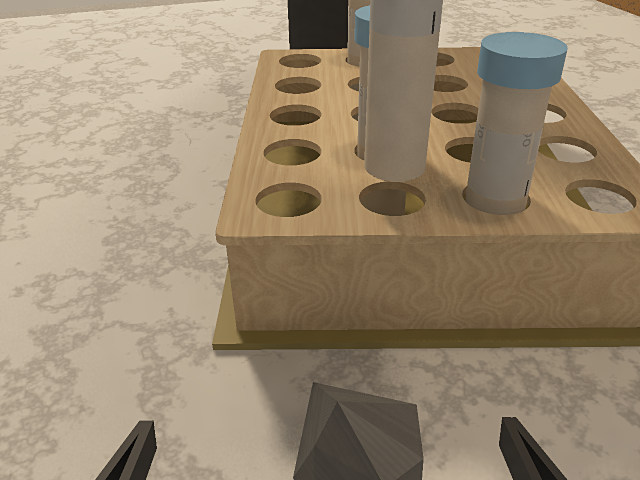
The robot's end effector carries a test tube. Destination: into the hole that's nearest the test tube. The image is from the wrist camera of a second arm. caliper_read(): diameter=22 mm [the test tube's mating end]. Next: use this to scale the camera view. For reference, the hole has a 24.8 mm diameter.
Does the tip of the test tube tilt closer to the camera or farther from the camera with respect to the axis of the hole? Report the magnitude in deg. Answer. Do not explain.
0 degrees
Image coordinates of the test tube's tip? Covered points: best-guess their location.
(394, 168)
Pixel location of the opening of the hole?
(392, 197)
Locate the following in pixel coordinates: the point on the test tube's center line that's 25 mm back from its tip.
(399, 103)
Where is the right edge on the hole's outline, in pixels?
(425, 199)
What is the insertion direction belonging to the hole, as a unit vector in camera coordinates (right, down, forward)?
[0.01, 0.82, 0.58]
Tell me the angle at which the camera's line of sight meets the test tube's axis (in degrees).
62
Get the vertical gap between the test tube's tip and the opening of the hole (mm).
11.8
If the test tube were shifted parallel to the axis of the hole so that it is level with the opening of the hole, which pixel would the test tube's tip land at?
(392, 196)
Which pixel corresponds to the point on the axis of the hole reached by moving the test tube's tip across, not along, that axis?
(394, 169)
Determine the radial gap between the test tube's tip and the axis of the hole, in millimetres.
1.0
